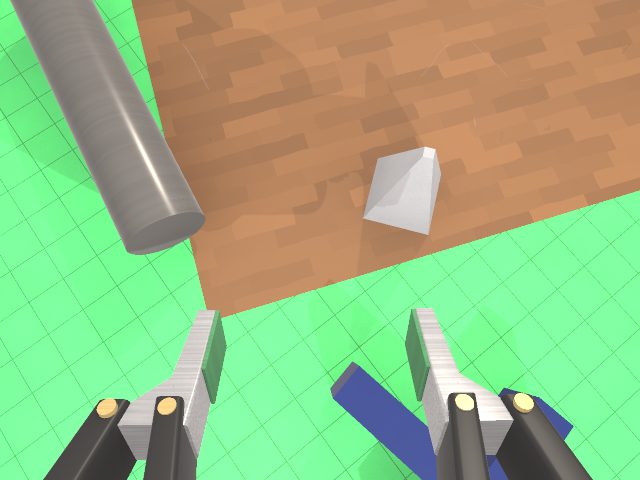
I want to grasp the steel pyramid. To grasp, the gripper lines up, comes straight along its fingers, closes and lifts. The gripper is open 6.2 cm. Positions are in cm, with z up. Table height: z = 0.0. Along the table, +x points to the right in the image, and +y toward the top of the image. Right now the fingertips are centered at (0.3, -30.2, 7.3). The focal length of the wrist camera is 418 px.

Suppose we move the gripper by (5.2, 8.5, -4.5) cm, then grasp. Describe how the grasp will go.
It's held firmly, and lifts cleanly.

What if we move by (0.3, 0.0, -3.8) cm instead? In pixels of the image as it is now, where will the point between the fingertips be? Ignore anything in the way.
(323, 329)

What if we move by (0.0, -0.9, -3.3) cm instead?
(316, 351)

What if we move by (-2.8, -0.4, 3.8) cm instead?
(201, 341)

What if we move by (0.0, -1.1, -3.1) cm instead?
(315, 357)
